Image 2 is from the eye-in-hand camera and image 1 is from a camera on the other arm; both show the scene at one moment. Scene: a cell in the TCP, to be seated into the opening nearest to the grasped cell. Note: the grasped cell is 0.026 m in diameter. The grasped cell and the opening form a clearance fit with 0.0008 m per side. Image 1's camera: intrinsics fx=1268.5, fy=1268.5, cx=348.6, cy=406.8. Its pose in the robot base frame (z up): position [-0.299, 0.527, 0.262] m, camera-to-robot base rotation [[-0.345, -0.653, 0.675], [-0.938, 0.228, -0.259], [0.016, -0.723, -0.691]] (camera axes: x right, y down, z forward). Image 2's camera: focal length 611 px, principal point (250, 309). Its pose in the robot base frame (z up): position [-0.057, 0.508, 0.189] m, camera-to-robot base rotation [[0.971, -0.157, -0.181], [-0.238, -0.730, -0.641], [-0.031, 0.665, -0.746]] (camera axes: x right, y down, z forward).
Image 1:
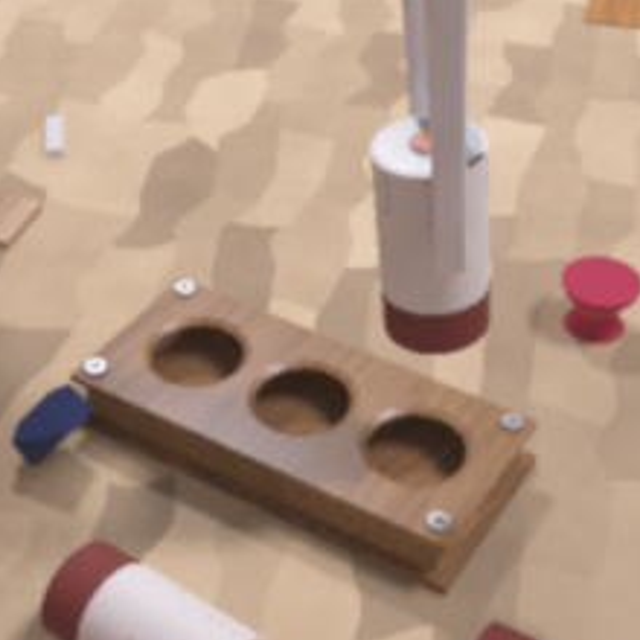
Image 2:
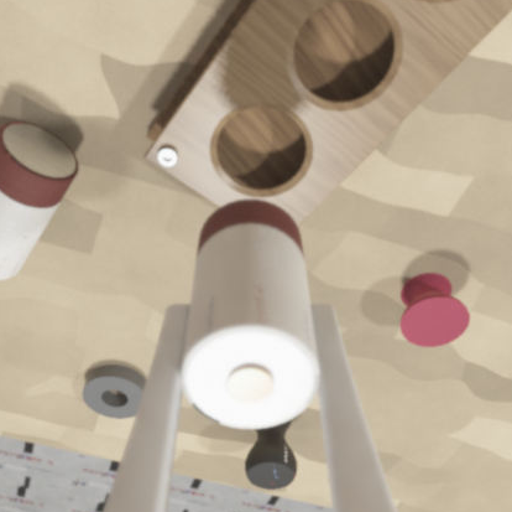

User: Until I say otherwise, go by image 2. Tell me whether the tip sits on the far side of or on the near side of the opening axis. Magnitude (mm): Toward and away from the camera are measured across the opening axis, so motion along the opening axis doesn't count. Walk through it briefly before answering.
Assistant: Image 2: tip at (250, 245), opening at (261, 152)
Image 1: tip at (436, 322), opening at (416, 445)
Let g be the gap along the axis, d the offset away from image 2's camera, and s the offset to the right in image 2
s ≈ -1.9 mm
In image 2 it looks 22.6 mm out along the axis: 0.46 g + 0.89 d + 0.01 s = 22.6
In image 1 it looks 30.5 mm out along the axis: 0.7 g + 0.12 d + 0.7 s = 30.5
Solving: g = 45.1 mm, d = 2.1 mm
So: Far side, 2.1 mm
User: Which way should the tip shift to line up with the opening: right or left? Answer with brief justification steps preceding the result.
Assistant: Tip at (250, 245), opening at (261, 152)
Gap along the axis ≈ 44.8 mm
Pushed straight in, it lands at (254, 159)
Its miss has a component of 6.3 px left
Scale that way ≈ 3.27 px/mm
Offset = 6.3 / 3.27 = 1.9 mm
So: Right
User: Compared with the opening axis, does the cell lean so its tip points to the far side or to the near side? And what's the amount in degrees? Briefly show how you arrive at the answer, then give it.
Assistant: Tip at (250, 245)
50 mm back along its center line: (250, 382)
If it were straight, that would be at (242, 398)
The difference has a component of 16.3 px to the near side
At about 3.5 px/mm, that's 16.3 / 3.5 = 4.7 mm
Its back end leans asin(4.7 / 50) = 5° that way, so its tip points to the far side
So: Far side, 5°
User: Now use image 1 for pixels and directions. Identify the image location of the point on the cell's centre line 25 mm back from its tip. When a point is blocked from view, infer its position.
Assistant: (433, 238)
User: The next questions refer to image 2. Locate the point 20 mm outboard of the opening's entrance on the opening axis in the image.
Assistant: (260, 186)
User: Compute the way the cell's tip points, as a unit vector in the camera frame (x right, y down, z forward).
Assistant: [0.00, -0.59, 0.80]
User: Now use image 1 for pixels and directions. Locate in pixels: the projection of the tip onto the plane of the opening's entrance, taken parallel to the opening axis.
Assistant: (426, 450)
